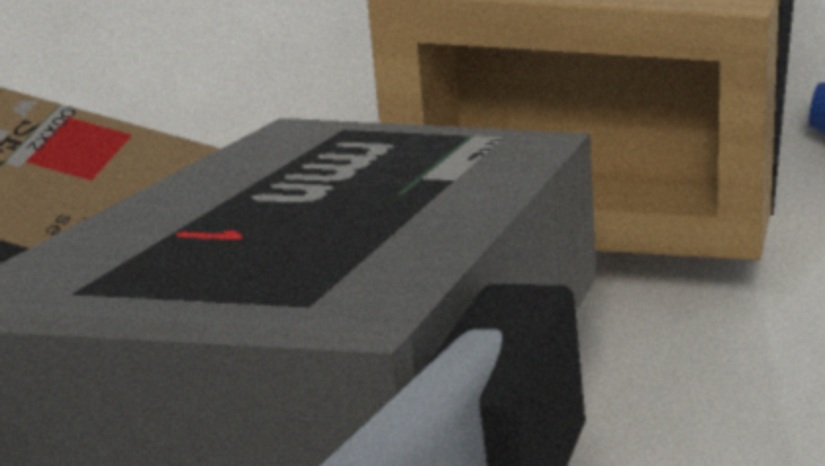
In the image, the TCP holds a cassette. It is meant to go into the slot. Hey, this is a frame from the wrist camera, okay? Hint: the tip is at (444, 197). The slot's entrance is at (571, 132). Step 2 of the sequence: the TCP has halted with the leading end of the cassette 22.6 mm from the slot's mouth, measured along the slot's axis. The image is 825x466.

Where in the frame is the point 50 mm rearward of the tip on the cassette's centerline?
(252, 369)
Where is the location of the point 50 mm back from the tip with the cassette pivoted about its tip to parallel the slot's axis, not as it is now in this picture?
(266, 371)
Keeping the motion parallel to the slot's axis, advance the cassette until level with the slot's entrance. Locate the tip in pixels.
(494, 148)
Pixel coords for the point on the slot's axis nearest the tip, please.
(532, 178)
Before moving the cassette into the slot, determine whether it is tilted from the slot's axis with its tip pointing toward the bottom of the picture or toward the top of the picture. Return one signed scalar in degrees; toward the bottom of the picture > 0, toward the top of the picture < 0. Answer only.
0
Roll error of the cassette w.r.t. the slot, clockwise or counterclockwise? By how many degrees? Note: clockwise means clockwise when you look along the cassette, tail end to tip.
counterclockwise, 1°
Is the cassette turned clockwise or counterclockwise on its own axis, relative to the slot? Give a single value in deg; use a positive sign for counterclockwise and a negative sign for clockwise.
1
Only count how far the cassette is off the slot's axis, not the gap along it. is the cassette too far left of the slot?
yes
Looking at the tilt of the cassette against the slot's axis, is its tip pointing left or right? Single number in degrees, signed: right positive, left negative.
1
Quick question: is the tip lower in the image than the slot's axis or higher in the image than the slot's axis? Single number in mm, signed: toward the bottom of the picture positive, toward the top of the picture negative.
2
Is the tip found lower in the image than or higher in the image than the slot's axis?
lower
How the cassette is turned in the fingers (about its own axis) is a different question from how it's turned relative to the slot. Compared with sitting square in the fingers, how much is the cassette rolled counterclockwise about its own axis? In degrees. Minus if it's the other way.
-2
